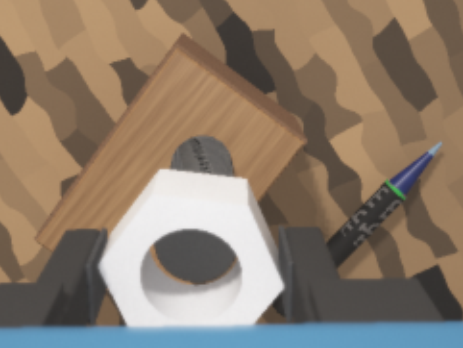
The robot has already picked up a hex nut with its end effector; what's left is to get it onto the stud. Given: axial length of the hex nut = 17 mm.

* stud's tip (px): (196, 244)
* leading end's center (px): (195, 242)
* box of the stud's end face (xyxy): [156, 206, 236, 281]
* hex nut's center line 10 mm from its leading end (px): (192, 261)
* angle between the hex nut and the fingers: 2°
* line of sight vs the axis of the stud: 21°
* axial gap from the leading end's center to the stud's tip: 5.9 mm
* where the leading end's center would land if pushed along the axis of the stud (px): (195, 233)
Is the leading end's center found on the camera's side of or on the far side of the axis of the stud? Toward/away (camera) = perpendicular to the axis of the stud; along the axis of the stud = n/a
camera's side
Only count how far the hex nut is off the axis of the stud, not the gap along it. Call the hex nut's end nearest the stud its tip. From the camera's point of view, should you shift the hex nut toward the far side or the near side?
The far side
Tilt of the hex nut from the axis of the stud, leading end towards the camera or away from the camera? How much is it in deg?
2° towards
